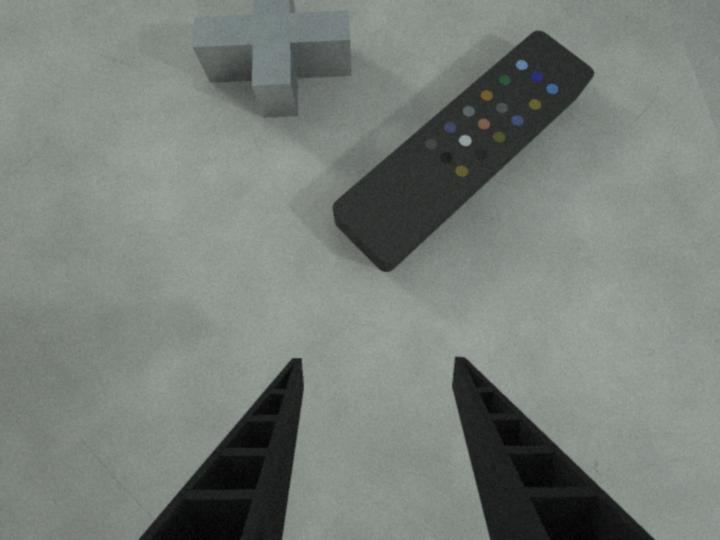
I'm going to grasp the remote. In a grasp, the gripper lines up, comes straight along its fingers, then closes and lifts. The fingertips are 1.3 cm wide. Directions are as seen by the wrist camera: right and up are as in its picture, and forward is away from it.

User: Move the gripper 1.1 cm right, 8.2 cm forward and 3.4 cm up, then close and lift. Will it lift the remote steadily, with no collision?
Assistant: No.
